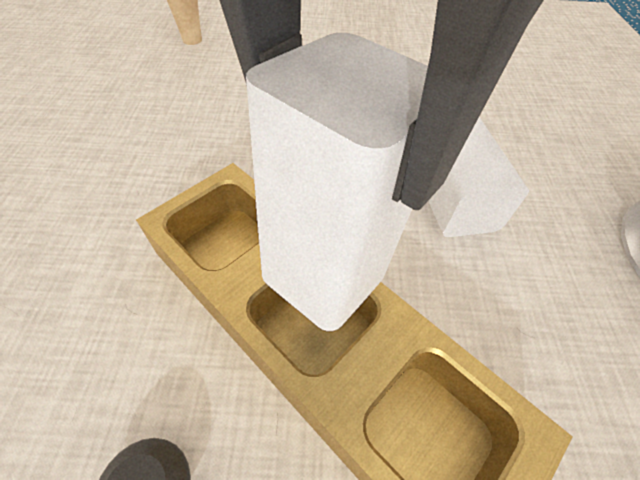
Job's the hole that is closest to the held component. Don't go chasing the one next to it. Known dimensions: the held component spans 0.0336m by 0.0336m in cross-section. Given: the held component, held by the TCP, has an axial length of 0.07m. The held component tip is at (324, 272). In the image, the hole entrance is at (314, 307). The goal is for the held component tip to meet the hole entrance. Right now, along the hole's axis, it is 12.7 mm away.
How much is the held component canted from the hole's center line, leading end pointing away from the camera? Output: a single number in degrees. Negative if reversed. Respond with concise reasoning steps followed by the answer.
If it were straight, the held component would be seen about 31° from end-on
It's seen about 33° from end-on
Its top leans 33 - 31 = 2° farther from the camera, so its leading end points closer to the camera
Answer: -2
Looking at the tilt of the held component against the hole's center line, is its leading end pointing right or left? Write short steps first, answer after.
Leading end at (324, 272)
50 mm back along its center line: (343, 160)
If it were straight, that would be at (332, 165)
The difference has a component of 10.6 px right
At about 4.17 px/mm, that's 10.6 / 4.17 = 2.5 mm
Its top leans asin(2.5 / 50) = 3° that way, so its leading end points left
Answer: left
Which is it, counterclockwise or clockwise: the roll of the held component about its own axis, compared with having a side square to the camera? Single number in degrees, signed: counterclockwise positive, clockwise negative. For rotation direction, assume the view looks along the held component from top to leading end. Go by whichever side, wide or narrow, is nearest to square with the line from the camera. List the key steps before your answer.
Across its leading end, its midline runs from (289, 246) to (362, 301)
Square to the camera, that would run from (277, 264) to (371, 281)
So it's rolled about 32° clockwise
Answer: -32
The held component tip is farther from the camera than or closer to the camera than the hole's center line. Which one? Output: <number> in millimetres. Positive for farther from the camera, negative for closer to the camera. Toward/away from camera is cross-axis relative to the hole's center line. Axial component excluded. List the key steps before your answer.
Leading end at (324, 272), hole at (314, 307)
Gap along the axis ≈ 12.7 mm
Pushed straight in, it lands at (323, 289)
Its miss has a component of 17.8 px farther from the camera
Scale that way ≈ 2.42 px/mm
Offset = 17.8 / 2.42 = 7.4 mm
Answer: 7.4
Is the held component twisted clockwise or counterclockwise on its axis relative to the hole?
counterclockwise
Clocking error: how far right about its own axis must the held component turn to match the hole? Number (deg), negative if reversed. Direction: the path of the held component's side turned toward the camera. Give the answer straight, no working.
-4
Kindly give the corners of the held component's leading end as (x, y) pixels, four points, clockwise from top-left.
(255, 274), (318, 221), (389, 271), (331, 337)
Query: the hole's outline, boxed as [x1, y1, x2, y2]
[240, 247, 386, 383]
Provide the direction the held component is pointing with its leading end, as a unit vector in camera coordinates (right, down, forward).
[-0.08, 0.62, 0.78]
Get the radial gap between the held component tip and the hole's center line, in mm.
7.9
